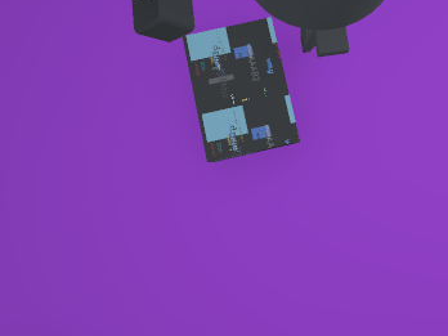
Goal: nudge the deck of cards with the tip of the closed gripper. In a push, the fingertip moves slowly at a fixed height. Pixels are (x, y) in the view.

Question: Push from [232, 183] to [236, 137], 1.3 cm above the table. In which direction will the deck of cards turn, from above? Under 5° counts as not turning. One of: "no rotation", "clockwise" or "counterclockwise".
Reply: no rotation
